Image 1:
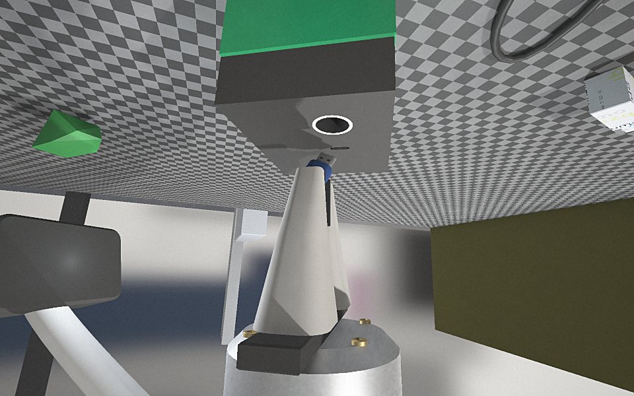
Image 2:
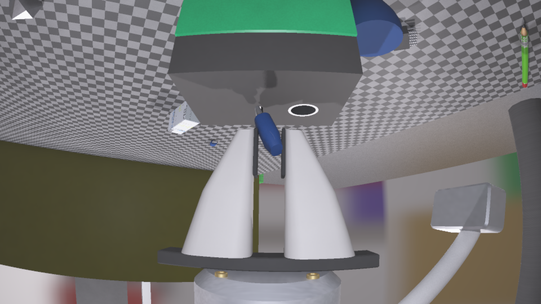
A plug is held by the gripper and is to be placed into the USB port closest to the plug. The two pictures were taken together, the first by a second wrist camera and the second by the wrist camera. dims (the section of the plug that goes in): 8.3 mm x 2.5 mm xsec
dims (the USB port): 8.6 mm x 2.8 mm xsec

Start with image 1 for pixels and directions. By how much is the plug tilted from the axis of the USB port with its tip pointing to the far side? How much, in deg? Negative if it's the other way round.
+19
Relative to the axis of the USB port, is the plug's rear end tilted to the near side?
yes
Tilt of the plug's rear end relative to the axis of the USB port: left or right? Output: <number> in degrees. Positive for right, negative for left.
-25
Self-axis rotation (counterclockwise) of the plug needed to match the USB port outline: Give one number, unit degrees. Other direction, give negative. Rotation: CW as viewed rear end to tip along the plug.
-1
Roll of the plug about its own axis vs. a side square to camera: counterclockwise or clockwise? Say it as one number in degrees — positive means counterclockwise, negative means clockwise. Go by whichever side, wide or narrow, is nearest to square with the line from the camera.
+27
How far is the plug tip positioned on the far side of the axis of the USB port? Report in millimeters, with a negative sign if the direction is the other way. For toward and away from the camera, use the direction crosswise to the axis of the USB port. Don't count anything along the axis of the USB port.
+2
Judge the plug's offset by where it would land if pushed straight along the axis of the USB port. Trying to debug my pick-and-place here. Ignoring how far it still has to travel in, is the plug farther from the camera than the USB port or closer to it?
Farther
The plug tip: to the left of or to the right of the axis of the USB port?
left
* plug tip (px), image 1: (328,155)
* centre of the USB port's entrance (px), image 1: (339,148)
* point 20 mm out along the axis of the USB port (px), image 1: (338,190)
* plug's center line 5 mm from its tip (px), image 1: (323,163)
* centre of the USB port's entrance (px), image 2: (260,109)
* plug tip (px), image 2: (257,111)
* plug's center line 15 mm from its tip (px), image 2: (268,132)
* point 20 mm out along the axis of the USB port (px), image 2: (259,147)
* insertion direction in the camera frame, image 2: [0.01, -0.97, 0.25]
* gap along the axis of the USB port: 3 mm
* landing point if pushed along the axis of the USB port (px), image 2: (257,105)
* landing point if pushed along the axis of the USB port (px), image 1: (328,149)
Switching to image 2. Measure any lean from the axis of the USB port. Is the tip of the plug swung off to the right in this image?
No.
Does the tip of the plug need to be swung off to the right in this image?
Yes.
